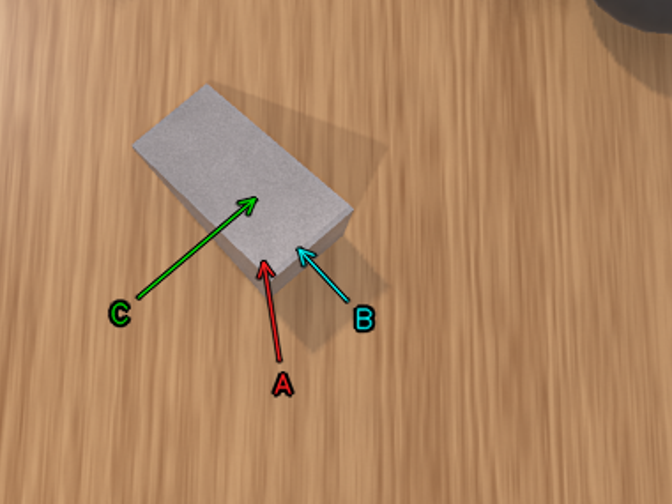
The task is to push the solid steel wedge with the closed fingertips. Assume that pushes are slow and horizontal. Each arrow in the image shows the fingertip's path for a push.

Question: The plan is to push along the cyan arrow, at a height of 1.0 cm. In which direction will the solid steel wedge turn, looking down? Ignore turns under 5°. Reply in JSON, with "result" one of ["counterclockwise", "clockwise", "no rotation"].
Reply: {"result": "no rotation"}
